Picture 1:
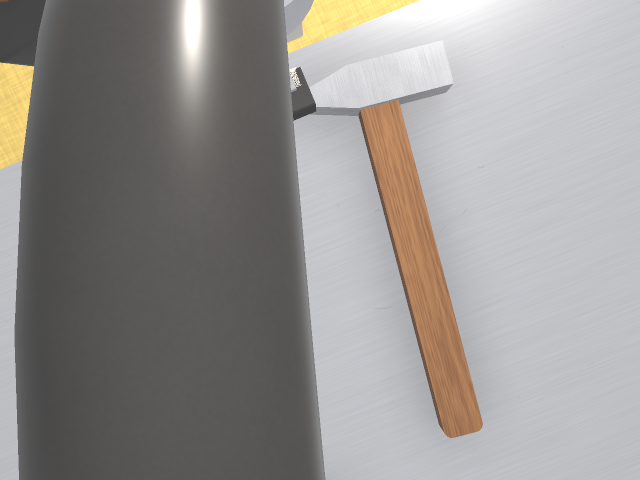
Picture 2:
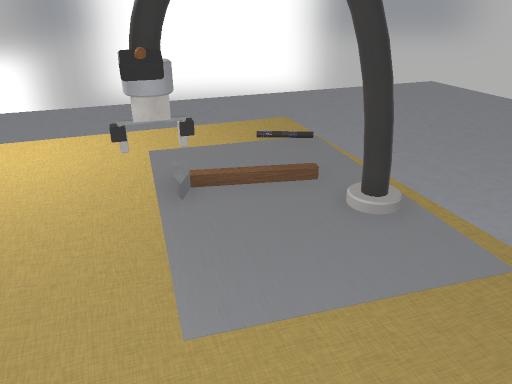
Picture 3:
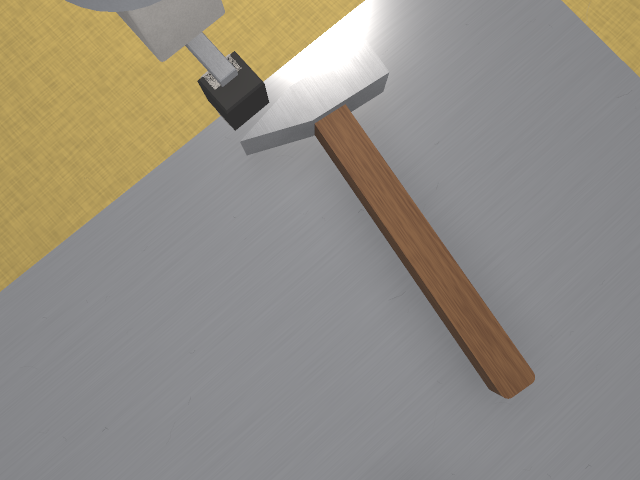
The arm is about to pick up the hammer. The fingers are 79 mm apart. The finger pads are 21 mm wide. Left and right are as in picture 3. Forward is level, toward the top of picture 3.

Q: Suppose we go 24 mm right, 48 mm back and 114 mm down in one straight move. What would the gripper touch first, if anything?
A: The table
